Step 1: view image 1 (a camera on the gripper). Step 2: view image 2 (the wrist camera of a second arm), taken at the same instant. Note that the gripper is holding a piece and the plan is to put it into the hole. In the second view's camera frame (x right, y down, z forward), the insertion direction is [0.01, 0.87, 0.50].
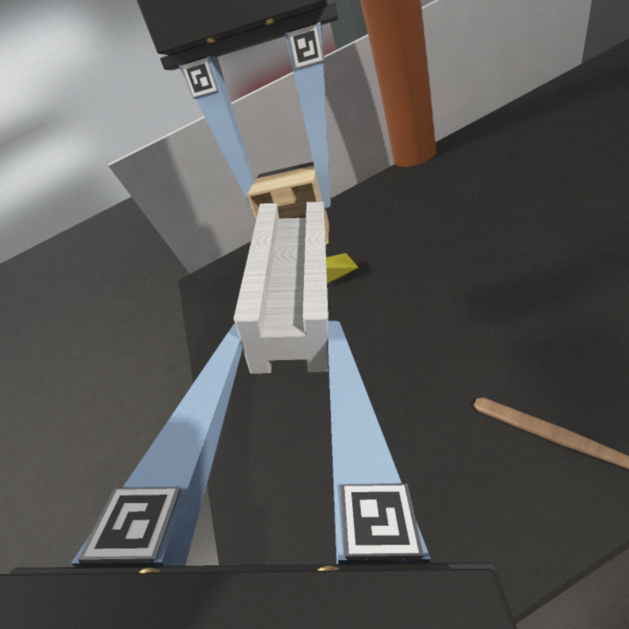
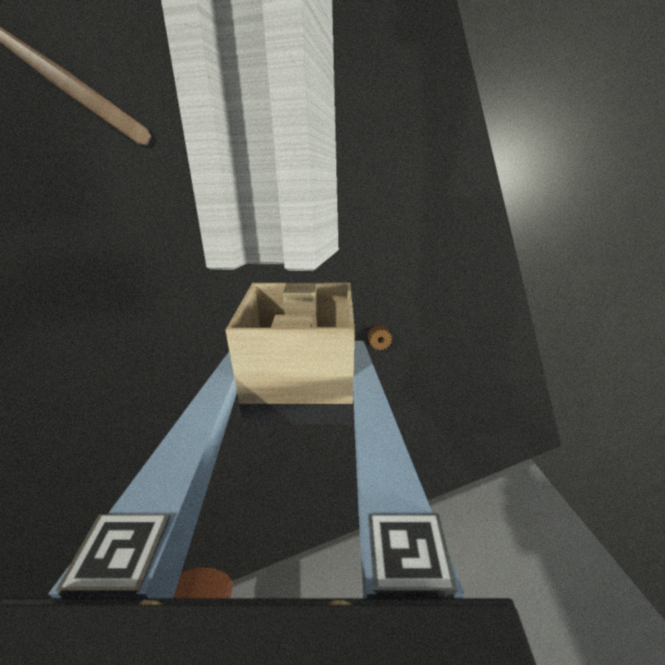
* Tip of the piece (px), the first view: [294, 230]
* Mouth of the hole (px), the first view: [289, 220]
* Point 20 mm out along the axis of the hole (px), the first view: [285, 233]
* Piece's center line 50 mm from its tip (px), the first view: [290, 279]
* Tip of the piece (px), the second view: [279, 259]
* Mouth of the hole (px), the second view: [296, 303]
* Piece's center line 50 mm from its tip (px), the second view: [265, 105]
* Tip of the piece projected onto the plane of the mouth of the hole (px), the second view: [283, 303]
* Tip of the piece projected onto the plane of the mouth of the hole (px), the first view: [296, 218]

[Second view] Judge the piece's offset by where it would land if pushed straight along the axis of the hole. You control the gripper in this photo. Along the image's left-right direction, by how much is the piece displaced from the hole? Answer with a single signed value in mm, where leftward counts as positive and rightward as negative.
+5.4 mm

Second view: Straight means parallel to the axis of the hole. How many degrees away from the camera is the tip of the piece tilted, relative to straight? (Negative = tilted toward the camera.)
-7°

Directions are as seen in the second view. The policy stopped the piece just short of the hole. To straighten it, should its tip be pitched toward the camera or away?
Its tip should be pitched away from the camera.

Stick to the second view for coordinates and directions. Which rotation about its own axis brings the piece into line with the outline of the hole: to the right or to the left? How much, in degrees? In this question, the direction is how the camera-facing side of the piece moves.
Right, 11°
